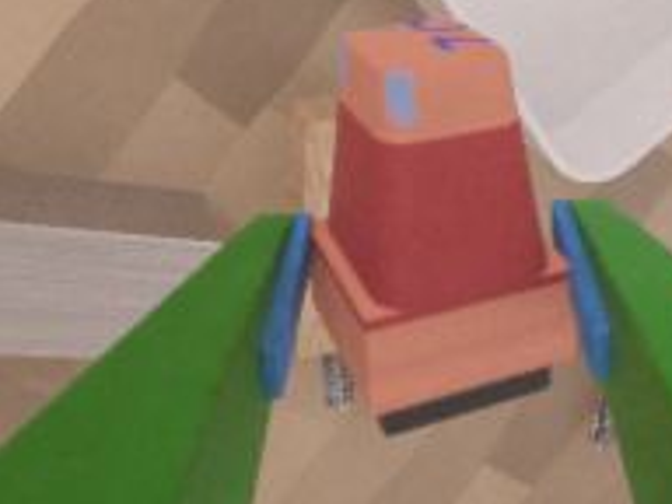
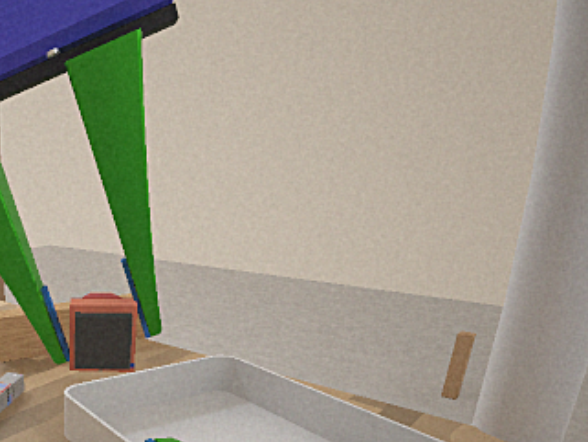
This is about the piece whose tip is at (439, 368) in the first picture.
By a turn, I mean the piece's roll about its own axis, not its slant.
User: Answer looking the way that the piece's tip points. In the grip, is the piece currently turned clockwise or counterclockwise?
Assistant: counterclockwise
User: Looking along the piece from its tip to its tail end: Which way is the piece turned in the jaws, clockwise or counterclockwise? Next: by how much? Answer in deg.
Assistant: 19 deg clockwise
